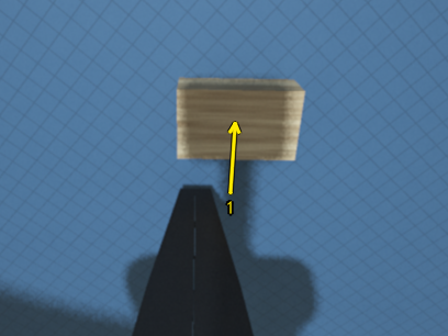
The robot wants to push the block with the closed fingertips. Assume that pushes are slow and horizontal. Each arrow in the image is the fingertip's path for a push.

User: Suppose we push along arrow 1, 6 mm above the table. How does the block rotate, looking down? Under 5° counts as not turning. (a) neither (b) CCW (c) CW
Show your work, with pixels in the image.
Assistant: The push goes from [230, 192] to [235, 123].
In the image, it goes mostly up.
The center of mass is at [236, 118].
The push's line passes through the center of mass.
Pushing up, through the center of mass, slides it with almost no turn.
Answer: a
